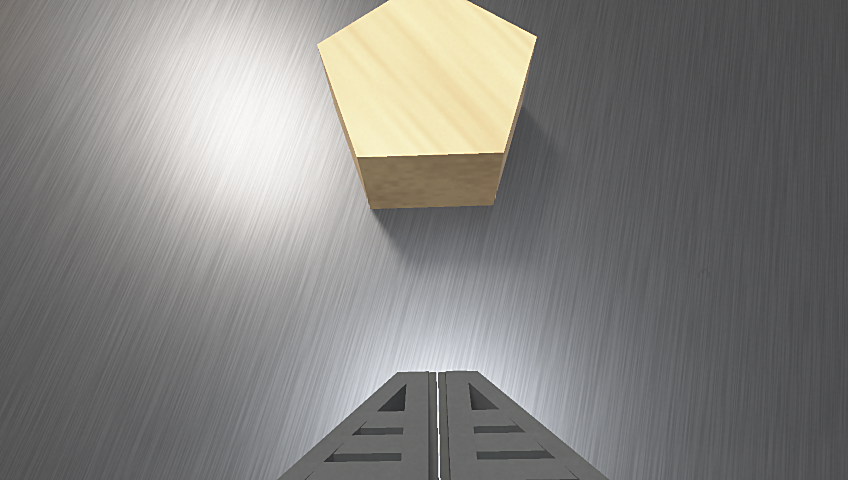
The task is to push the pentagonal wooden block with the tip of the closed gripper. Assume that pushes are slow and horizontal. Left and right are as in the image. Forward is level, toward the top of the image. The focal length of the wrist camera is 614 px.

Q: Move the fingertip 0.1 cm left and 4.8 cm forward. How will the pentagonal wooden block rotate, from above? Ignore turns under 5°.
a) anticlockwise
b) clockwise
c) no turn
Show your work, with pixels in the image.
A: The push goes from [437, 395] to [427, 120].
In the image, it goes mostly up.
The center of mass is at [428, 104]. Projected to the push's height, it's at [428, 89].
The push's line passes through the center of mass.
Pushing up, through the center of mass, slides it with almost no turn.
Answer: c

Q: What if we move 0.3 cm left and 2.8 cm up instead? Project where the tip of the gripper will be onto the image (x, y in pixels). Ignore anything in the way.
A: [410, 362]

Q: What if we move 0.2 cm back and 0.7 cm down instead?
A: [437, 415]

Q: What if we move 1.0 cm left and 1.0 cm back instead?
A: [368, 469]

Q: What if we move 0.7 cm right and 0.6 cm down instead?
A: [483, 399]
